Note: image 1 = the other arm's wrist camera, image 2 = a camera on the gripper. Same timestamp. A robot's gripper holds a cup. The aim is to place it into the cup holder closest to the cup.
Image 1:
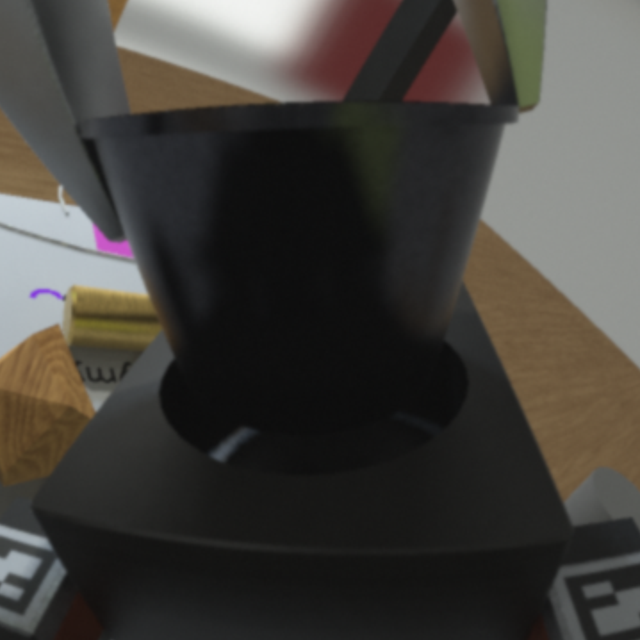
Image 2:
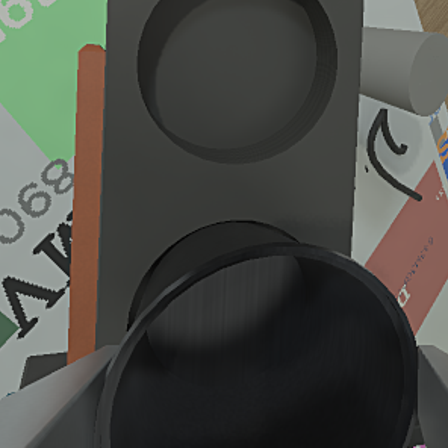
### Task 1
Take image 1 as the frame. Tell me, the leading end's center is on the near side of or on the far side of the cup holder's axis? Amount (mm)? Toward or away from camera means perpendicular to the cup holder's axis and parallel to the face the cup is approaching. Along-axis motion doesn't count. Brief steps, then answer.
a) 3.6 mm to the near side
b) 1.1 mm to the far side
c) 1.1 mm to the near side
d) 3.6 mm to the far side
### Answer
Image 1: leading end at [309, 357], cup holder at [312, 369]
Image 2: leading end at [228, 305], cup holder at [230, 319]
Let g be the gap along the axis, d the offset away from image 1's camera, and s the offset to the right in image 1
s ≈ -0.4 mm
In image 1 it looks 2.0 mm out along the axis: 0.86 g + 0.51 d = 2.0
In image 2 it looks -3.0 mm out along the axis: 0.49 g - 0.84 d + 0.22 s = -3.0
Solving: g = 0.2 mm, d = 3.6 mm
Answer: d

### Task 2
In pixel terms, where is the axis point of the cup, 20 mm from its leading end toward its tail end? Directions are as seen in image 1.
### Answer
[303, 238]

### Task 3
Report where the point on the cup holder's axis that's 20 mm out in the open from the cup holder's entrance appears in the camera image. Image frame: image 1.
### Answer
[306, 246]

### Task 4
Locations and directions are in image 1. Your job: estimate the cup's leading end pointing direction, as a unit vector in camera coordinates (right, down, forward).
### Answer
[0.00, 0.94, 0.34]

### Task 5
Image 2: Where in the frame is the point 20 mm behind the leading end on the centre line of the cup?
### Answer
[246, 350]

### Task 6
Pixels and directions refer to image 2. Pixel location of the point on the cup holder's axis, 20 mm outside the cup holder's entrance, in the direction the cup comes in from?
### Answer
[249, 366]

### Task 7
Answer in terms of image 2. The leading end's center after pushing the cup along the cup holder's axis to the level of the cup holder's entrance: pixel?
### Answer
[227, 305]

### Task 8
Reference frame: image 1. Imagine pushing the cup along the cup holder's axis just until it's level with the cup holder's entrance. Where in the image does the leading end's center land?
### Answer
[309, 358]

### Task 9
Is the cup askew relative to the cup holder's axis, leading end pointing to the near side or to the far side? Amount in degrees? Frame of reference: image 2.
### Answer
0°
